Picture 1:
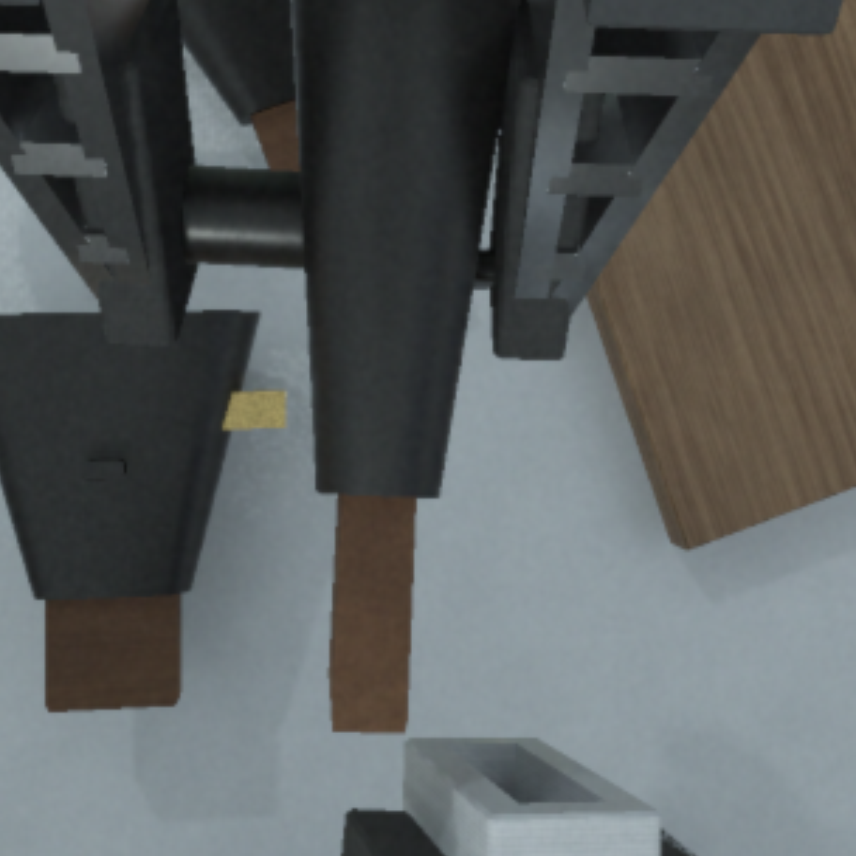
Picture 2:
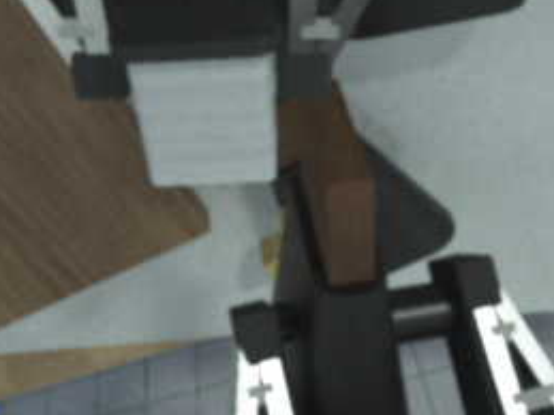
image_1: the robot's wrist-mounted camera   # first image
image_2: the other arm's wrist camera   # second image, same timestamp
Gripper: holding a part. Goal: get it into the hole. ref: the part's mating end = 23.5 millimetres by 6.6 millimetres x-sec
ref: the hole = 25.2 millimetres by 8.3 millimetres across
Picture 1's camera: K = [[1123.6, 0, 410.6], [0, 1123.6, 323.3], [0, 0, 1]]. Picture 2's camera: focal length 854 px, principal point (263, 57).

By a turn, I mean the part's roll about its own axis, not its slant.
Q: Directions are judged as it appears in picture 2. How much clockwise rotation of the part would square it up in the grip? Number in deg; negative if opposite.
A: -4.7
